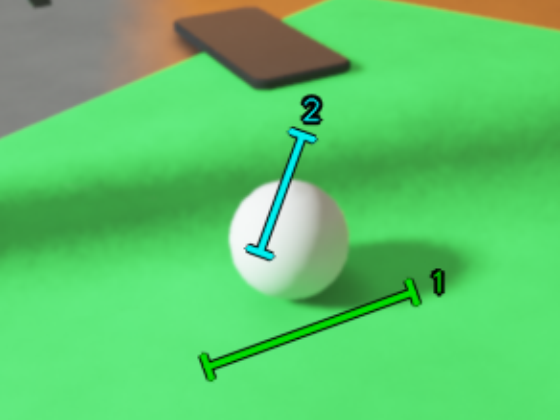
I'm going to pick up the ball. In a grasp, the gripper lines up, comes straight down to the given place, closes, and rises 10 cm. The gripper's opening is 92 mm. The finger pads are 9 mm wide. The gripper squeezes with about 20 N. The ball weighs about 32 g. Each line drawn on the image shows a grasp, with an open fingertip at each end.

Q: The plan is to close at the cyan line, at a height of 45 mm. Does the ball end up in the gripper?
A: No.
